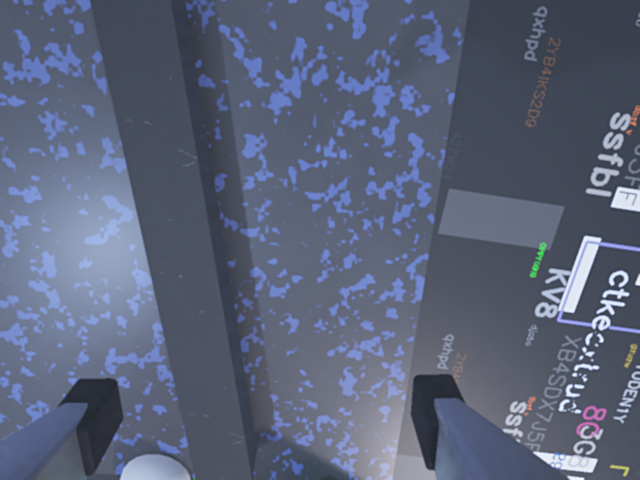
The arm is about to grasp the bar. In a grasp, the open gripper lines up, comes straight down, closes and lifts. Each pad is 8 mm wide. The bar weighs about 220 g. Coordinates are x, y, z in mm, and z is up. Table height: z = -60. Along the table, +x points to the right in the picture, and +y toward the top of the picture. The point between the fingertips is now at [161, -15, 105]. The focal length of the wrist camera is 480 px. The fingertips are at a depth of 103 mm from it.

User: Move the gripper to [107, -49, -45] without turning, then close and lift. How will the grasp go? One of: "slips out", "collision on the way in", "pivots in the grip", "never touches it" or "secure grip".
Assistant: secure grip
